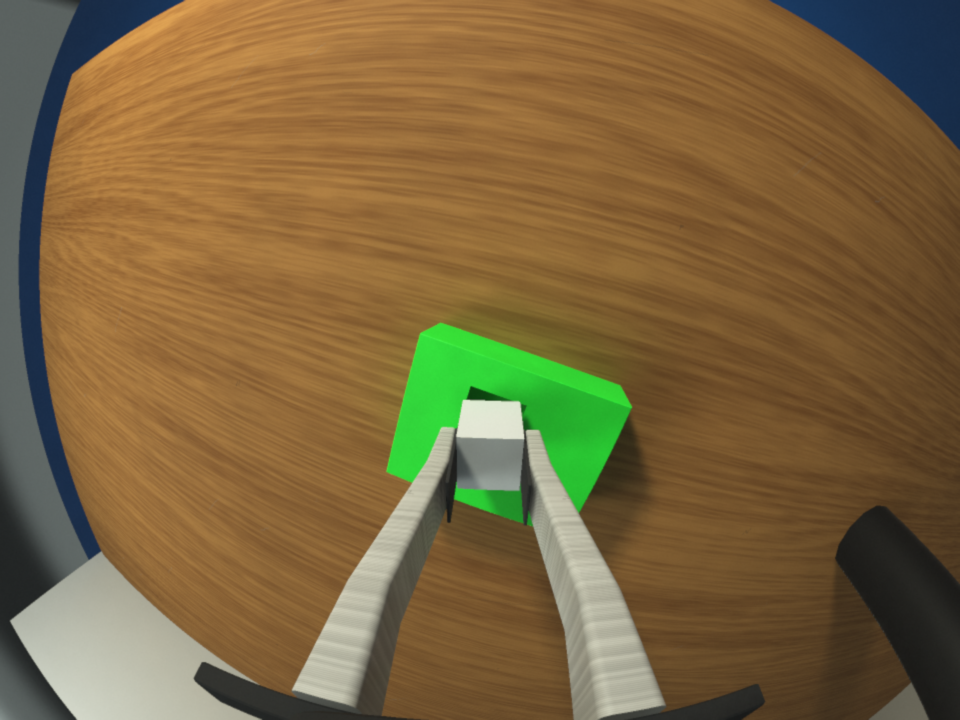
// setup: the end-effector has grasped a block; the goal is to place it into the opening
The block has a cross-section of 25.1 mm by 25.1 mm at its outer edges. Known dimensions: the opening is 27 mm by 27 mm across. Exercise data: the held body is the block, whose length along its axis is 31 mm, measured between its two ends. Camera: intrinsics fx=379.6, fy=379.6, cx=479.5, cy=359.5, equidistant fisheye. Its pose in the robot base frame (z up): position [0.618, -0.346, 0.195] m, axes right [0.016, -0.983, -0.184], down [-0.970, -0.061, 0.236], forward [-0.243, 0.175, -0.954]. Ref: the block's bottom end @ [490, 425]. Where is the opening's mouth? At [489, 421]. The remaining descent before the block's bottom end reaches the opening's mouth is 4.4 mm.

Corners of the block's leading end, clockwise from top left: [463, 399], [520, 401], [516, 448], [463, 447]
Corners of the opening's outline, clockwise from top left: [470, 385], [526, 405], [507, 454], [454, 435]
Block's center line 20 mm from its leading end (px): [489, 450]
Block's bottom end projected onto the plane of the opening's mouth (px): [492, 421]
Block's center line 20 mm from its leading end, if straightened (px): [482, 444]

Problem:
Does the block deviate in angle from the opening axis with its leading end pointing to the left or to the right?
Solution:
Left

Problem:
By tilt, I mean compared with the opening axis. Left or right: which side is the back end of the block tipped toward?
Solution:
Right

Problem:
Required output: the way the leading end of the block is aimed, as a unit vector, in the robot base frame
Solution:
[0.12, 0.14, -0.98]

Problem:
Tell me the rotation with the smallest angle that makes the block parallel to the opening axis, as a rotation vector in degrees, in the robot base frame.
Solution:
[-8, 7, 0]

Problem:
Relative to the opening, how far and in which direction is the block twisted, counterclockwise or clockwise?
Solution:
It's twisted 16° counterclockwise.

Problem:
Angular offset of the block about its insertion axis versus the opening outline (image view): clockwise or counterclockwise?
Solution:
counterclockwise

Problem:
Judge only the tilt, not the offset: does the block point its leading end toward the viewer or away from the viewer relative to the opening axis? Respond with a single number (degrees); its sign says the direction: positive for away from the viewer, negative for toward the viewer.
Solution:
-4

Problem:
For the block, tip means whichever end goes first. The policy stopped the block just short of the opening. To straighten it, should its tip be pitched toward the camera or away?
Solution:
Its tip should be pitched away from the camera.
